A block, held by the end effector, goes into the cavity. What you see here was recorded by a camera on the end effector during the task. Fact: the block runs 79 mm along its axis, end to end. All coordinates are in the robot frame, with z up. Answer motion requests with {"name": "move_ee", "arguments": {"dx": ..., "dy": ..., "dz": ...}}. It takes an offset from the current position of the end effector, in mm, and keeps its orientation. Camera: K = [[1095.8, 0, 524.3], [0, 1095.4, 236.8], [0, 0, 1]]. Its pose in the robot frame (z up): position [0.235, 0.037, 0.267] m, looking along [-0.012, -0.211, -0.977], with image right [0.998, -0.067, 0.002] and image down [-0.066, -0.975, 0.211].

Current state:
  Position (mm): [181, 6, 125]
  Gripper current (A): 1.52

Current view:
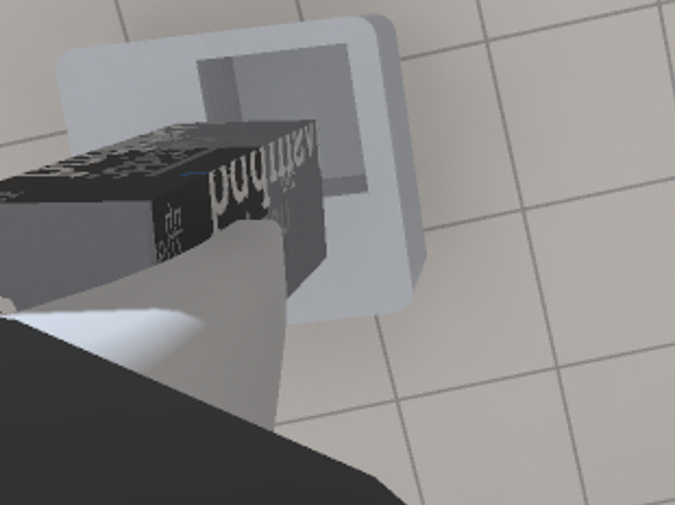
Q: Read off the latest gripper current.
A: 1.52 A
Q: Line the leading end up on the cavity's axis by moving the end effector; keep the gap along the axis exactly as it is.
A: {"name": "move_ee", "arguments": {"dx": 1, "dy": 8, "dz": 0}}
